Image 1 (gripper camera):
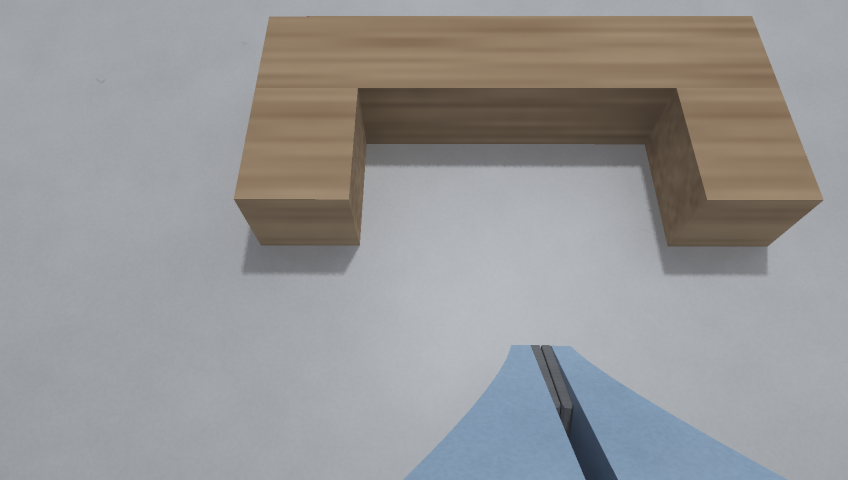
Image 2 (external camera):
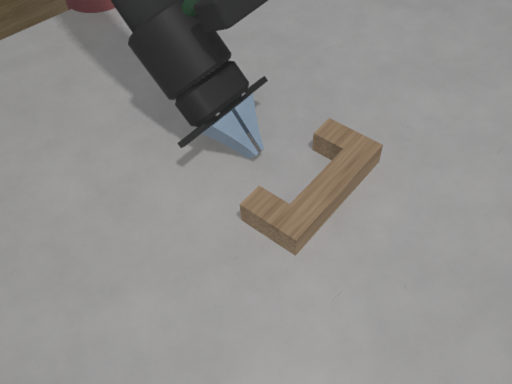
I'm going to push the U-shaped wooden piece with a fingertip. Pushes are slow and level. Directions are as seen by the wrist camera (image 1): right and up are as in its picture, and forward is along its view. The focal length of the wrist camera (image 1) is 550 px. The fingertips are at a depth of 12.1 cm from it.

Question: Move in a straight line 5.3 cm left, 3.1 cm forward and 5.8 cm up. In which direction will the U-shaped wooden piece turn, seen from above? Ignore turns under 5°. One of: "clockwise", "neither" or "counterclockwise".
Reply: clockwise

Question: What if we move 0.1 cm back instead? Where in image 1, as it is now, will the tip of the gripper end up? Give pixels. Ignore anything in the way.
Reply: [537, 378]
